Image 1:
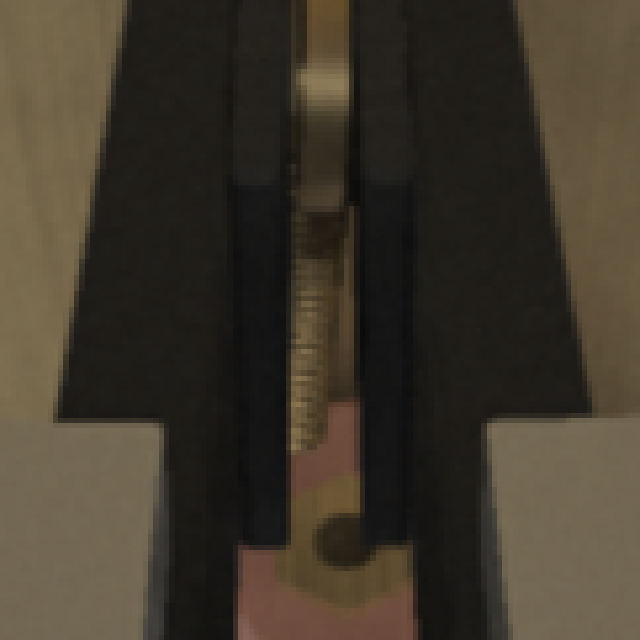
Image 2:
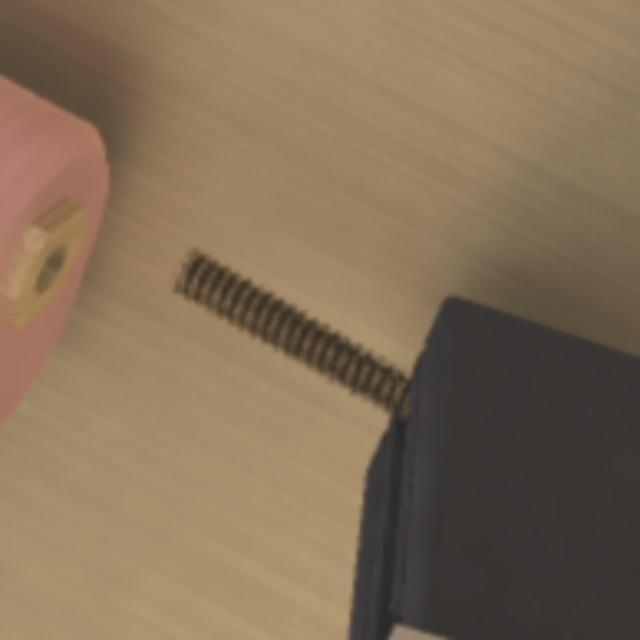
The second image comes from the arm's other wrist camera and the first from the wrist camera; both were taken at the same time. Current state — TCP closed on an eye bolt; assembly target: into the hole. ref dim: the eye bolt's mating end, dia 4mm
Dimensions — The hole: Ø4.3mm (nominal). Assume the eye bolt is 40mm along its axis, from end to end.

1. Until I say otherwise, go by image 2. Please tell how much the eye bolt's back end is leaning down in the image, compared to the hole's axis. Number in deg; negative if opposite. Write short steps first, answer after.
Tip at (181,267)
10 mm back along its center line: (297,335)
If it were straight, that would be at (298,331)
The difference has a component of 3.5 px down in the image
At about 13.56 px/mm, that's 3.5 / 13.56 = 0.3 mm
Its back end leans asin(0.3 / 10) = 2° that way, so its tip points up in the image
So: 2
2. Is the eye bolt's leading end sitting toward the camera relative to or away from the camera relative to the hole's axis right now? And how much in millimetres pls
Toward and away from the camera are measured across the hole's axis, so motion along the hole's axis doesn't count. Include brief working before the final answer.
Image 2: tip at (181,267), hole at (51,269)
Image 1: tip at (296,430), hole at (346,541)
Let g be the gap along the axis, d the offset away from image 2's camera, and s the offset downward in image 2
s ≈ -4.7 mm
In image 2 it looks 8.2 mm out along the axis: 0.96 g + 0.28 d = 8.2
In image 1 it looks 7.1 mm out along the axis: 0.46 g + 0.73 d - 0.5 s = 7.1
Solving: g = 8.1 mm, d = 1.4 mm
So: away, 1.4 mm
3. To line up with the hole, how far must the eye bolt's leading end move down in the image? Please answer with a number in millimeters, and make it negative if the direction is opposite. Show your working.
Tip at (181,267), hole at (51,269)
Gap along the axis ≈ 8.2 mm
Pushed straight in, it lands at (86,216)
Its miss has a component of 63.7 px up in the image
Scale that way ≈ 13.54 px/mm
Offset = 63.7 / 13.54 = 4.7 mm
So: 4.7
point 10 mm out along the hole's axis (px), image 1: (346,466)
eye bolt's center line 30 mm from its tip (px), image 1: (321,118)
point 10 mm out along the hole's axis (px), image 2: (167,333)
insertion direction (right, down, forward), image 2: [-0.88, -0.47, 0.09]
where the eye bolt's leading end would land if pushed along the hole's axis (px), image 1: (298,492)
